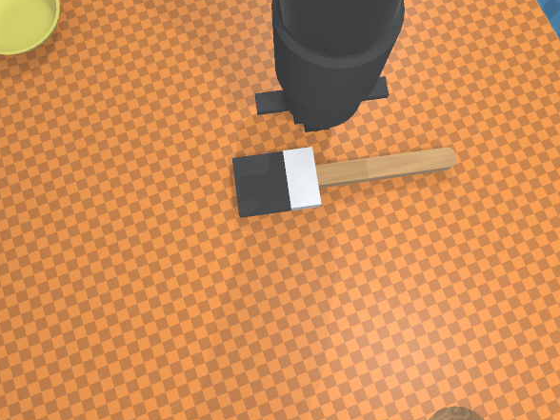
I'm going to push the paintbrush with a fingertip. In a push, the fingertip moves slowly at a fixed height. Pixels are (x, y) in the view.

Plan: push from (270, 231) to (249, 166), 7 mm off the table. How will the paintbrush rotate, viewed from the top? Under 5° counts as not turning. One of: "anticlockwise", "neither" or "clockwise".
clockwise
